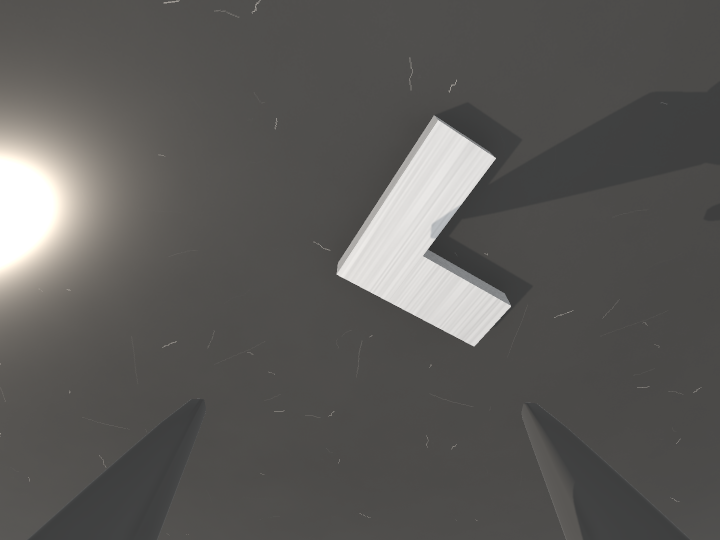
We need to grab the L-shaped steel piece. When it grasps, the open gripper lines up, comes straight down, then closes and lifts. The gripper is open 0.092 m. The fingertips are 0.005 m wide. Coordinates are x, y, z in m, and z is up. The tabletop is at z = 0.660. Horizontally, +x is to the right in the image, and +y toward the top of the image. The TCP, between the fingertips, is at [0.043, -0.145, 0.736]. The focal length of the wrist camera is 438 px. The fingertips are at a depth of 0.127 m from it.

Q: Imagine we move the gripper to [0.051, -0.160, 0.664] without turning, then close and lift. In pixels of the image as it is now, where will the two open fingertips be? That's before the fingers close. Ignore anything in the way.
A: [281, 310] and [485, 312]

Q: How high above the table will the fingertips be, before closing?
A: 0.004 m

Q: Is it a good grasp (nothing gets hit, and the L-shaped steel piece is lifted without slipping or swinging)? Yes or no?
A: No
